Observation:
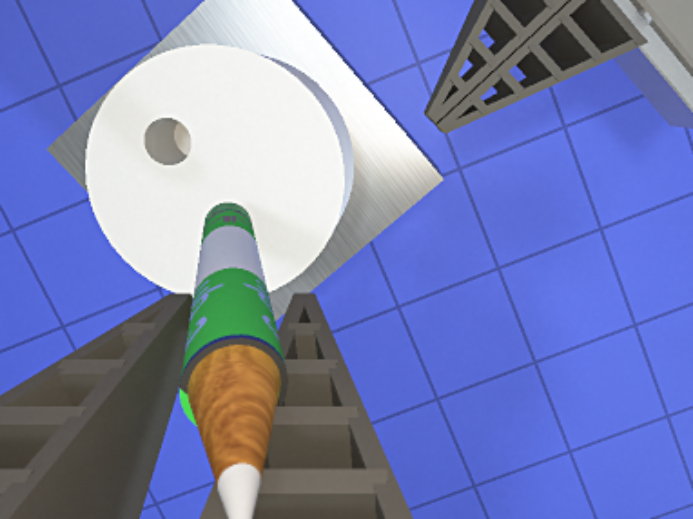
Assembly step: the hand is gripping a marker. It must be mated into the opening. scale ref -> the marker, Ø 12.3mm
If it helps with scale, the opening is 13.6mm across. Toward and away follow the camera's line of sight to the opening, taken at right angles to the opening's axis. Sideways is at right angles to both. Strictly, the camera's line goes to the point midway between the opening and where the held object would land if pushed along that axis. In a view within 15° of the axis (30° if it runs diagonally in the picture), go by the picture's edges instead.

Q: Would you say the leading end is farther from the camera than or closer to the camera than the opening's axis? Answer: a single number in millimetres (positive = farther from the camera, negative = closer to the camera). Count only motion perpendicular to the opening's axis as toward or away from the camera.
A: -9.8
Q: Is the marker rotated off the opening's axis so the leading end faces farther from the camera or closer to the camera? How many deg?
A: farther, 16°
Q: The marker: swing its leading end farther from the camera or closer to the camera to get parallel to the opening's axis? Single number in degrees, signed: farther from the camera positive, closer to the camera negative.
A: -16
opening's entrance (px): (167, 141)
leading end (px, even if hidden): (228, 223)
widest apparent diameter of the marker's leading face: 40 px
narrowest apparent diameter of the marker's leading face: 37 px
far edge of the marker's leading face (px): (210, 232)
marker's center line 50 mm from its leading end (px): (230, 276)
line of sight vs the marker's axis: 12°
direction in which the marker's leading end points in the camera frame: [-0.29, -0.15, 0.94]
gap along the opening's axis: 11.0 mm
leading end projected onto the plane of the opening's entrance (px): (239, 215)
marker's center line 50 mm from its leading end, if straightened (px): (149, 281)
